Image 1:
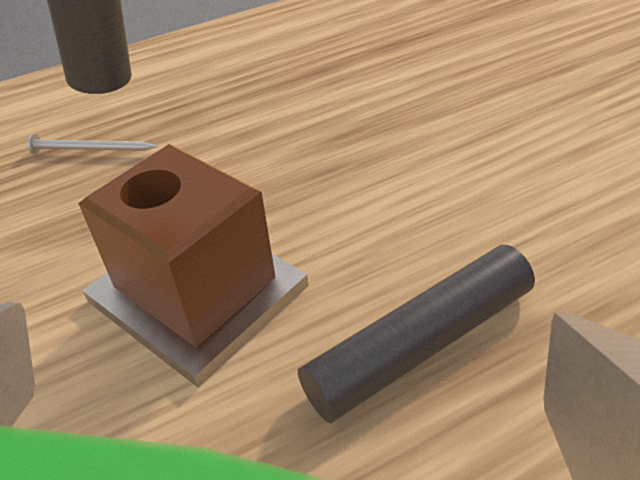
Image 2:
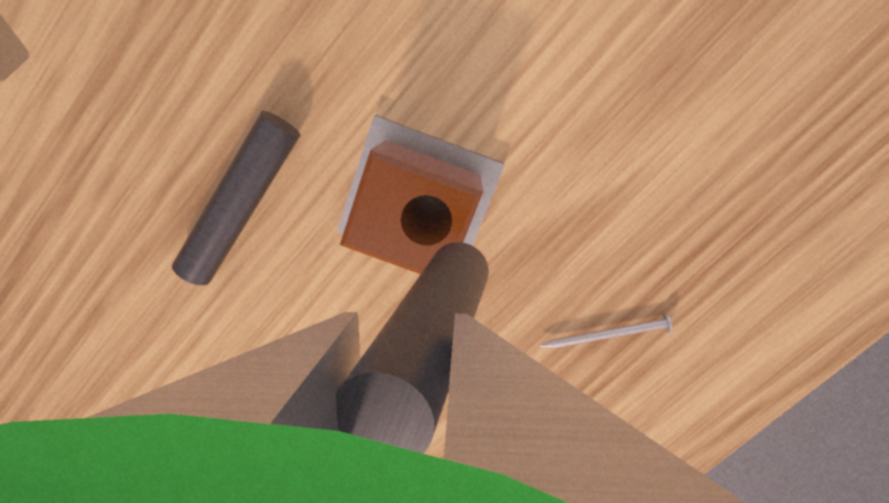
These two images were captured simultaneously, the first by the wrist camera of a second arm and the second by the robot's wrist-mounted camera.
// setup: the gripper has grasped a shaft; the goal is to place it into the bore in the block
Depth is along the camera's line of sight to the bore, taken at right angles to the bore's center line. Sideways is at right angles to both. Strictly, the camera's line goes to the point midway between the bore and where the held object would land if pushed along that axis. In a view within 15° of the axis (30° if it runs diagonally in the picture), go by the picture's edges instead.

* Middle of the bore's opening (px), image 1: (150, 188)
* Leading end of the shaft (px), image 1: (98, 75)
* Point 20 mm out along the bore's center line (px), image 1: (132, 130)
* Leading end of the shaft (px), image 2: (459, 270)
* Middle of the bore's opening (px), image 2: (426, 220)
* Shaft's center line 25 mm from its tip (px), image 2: (442, 303)
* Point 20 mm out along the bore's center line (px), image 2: (421, 236)
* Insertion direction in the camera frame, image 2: [0.05, -0.29, 0.96]
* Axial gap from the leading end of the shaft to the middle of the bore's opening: 30.4 mm
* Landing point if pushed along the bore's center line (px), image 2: (460, 242)
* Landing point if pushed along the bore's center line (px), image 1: (129, 166)
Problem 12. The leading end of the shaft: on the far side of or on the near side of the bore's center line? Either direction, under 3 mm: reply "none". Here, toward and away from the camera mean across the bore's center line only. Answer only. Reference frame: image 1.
Far side
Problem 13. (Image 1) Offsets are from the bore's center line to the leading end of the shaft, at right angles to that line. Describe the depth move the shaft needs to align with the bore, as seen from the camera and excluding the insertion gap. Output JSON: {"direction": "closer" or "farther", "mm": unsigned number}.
{"direction": "closer", "mm": 13.1}
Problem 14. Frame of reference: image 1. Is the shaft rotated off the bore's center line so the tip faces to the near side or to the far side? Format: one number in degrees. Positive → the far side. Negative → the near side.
5
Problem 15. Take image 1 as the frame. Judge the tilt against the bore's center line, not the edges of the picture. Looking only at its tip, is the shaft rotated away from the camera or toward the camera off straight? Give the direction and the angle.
Away from the camera, 5°
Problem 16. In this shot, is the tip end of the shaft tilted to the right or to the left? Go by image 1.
It's tilted to the left.
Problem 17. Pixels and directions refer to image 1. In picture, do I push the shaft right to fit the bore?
Yes
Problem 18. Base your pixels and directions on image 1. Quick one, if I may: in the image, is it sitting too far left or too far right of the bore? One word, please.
left
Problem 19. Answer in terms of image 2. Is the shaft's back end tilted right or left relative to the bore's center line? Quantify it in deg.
9 degrees left
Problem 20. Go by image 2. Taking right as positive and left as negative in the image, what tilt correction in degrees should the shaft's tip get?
-9°
